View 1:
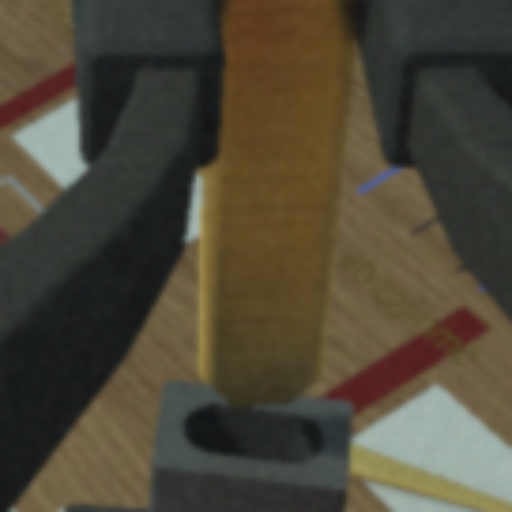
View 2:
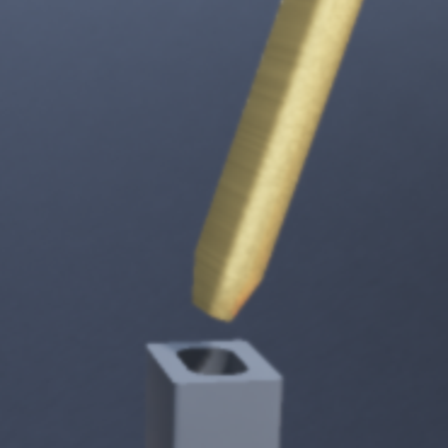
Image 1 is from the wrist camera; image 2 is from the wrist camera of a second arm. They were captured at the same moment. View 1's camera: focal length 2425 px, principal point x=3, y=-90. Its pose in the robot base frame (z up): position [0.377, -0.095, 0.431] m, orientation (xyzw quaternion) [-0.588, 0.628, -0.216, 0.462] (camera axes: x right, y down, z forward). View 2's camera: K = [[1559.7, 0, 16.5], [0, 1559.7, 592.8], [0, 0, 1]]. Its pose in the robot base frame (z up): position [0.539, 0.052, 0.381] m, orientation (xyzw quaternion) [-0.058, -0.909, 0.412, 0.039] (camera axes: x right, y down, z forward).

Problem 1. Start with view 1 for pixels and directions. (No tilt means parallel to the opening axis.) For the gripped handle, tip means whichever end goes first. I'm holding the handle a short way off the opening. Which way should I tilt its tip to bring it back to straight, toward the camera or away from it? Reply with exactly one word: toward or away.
toward

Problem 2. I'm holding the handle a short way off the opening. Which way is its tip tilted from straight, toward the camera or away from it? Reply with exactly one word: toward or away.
away

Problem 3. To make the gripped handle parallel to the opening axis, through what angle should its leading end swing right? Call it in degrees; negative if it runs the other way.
-0.8

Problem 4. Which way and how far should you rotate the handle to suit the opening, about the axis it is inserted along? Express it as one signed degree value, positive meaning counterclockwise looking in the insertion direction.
-10.2°
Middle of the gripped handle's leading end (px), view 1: x=260, y=392
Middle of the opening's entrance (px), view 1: x=253, y=433
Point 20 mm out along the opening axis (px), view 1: x=270, y=224
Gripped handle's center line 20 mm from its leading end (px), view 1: x=267, y=249
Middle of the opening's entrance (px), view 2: x=211, y=360
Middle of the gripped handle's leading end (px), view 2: x=211, y=311
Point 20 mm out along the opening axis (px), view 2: x=219, y=112
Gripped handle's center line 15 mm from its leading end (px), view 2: x=274, y=131
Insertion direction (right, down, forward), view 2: [0.02, 0.93, 0.37]
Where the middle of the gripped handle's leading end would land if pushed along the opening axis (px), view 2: x=210, y=360
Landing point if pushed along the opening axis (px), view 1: x=256, y=433

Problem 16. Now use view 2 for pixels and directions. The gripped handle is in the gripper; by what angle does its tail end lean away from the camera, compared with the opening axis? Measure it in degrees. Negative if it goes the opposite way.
3.6

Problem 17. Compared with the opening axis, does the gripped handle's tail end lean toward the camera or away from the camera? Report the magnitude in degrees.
3.6 deg away
